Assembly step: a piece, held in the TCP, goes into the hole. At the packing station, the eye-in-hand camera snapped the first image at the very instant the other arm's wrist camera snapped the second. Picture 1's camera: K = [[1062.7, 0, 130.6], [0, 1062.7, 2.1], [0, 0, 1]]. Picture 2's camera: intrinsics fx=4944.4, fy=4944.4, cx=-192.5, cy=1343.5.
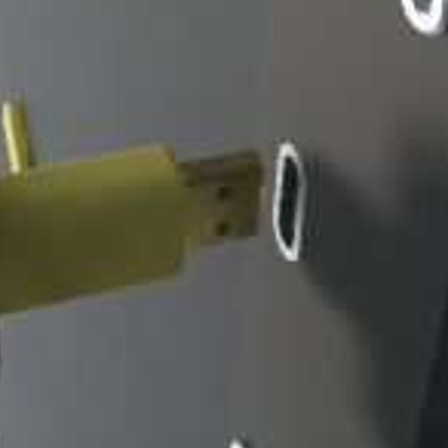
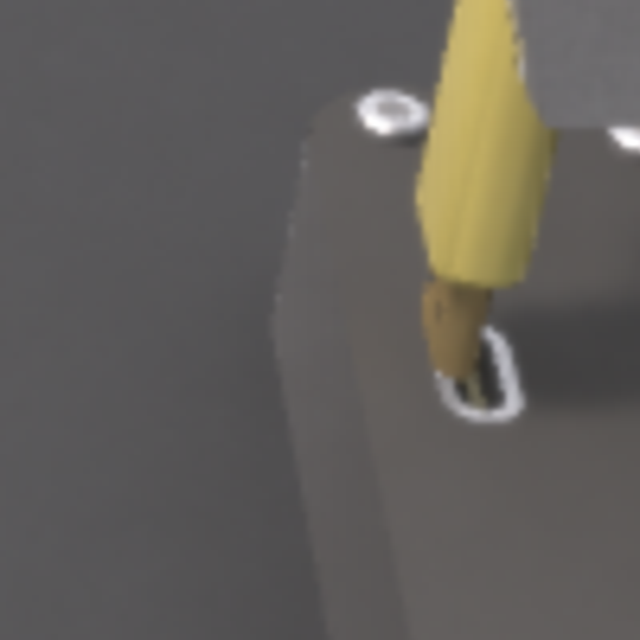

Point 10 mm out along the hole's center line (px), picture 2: (507, 224)
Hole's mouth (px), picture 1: (289, 203)
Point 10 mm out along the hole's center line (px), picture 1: (168, 228)
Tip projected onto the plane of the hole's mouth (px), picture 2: (440, 370)
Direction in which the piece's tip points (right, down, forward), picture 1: [0.96, -0.15, 0.25]
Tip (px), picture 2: (446, 343)
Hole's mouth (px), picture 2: (474, 371)
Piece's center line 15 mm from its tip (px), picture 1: (73, 230)
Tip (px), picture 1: (256, 192)
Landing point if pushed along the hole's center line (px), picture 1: (278, 188)
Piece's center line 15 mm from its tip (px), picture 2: (496, 118)

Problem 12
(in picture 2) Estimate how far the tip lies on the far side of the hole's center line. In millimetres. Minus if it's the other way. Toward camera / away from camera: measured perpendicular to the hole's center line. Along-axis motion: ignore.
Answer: -0.7

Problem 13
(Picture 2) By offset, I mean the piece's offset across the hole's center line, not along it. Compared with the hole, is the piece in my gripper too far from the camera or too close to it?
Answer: It's too close to the camera.
